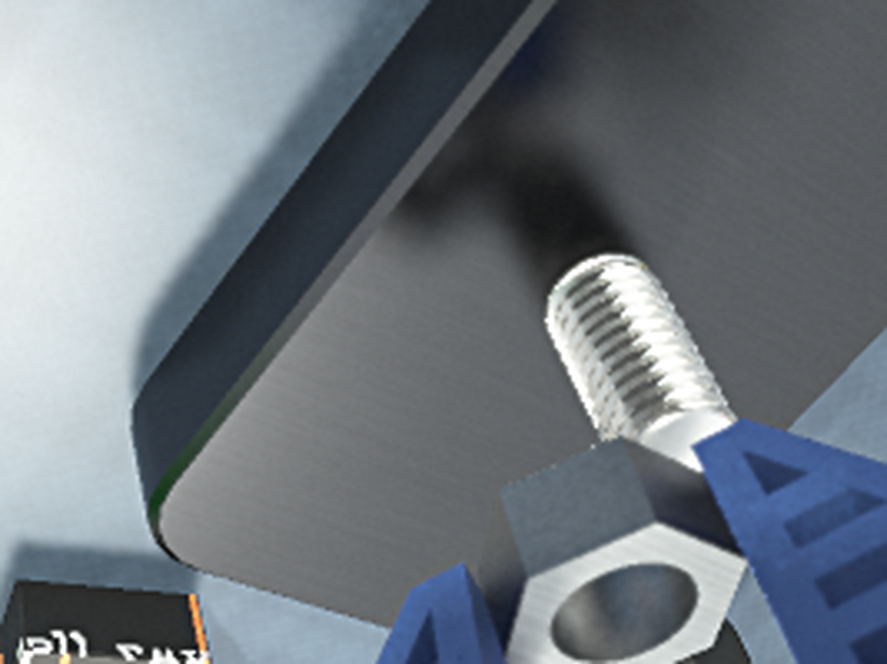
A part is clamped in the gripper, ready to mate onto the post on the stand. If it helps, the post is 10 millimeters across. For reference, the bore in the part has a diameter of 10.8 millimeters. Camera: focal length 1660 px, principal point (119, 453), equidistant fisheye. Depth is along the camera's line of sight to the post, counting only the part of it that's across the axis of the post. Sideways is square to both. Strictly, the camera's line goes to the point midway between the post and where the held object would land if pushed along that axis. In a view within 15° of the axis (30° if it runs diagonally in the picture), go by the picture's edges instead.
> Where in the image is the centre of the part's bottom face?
(591, 524)
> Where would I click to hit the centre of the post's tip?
(682, 458)
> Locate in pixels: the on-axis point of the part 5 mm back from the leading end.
(611, 576)
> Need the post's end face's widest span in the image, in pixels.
127 px
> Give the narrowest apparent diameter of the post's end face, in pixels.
81 px
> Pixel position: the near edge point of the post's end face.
(666, 420)
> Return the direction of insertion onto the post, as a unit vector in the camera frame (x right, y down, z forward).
[-0.12, -0.69, 0.72]
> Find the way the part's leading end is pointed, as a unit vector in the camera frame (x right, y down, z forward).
[-0.09, -0.70, 0.70]
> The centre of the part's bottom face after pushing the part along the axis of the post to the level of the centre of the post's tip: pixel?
(575, 486)
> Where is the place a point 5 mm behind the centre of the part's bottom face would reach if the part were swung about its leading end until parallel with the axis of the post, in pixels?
(613, 575)
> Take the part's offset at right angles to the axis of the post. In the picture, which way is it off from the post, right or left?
left
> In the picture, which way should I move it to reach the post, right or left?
right
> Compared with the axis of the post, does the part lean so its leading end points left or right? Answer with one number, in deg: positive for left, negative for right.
-2
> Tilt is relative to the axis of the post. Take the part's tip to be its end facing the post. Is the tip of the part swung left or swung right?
It's swung right.
